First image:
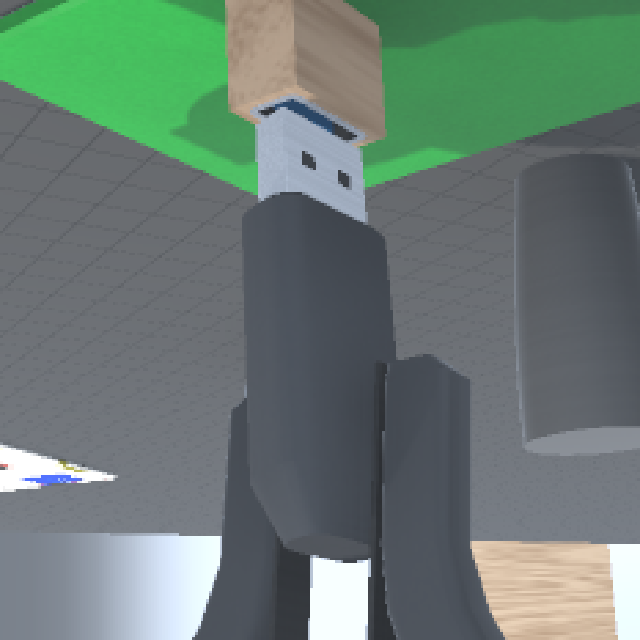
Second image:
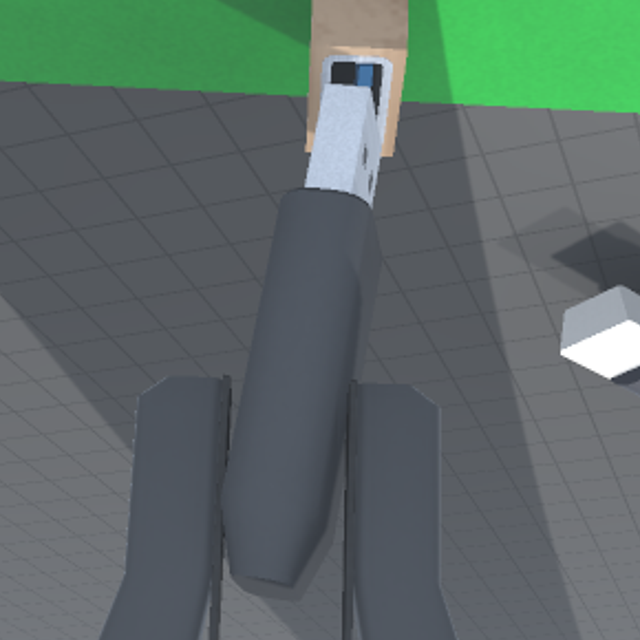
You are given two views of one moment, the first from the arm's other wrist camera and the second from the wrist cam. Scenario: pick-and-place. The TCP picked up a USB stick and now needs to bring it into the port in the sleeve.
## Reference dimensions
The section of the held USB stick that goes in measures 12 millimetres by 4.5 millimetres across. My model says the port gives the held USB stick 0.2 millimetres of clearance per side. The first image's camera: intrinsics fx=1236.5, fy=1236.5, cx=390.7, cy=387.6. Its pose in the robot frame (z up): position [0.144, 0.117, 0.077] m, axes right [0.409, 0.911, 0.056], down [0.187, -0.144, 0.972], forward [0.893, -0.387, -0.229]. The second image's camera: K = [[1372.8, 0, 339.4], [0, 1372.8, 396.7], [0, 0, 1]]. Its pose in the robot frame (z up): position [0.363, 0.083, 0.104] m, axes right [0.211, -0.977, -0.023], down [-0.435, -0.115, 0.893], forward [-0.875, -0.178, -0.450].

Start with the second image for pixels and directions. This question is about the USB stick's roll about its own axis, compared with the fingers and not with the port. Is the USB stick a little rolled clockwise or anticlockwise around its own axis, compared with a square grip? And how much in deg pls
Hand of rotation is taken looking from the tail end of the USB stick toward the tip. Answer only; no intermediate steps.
10° anticlockwise
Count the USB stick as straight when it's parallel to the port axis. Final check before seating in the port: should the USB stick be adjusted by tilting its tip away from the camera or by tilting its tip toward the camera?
It should be adjusted by tilting its tip 9° away from the camera.
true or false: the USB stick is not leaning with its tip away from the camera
true
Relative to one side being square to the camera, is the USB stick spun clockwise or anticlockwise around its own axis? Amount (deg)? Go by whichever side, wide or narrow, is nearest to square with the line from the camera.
12° anticlockwise
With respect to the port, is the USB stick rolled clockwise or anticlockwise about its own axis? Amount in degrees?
9° anticlockwise
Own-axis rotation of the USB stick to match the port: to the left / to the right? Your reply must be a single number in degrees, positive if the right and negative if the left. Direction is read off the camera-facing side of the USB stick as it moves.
9
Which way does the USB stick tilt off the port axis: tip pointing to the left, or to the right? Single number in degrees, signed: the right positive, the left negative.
8
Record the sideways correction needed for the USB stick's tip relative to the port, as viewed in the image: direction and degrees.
Left, 8°
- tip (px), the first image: (309, 136)
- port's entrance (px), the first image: (309, 124)
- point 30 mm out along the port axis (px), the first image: (321, 388)
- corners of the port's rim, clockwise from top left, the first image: (256, 111), (292, 97), (360, 136), (325, 148)
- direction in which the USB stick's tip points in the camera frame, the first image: [-0.08, -0.90, 0.43]
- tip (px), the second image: (354, 116)
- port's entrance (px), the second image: (354, 103)
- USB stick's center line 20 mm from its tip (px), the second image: (319, 302)
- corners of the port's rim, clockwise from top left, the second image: (331, 60), (384, 63), (374, 143), (326, 141)
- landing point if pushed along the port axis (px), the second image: (354, 104)
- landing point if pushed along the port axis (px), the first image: (308, 124)
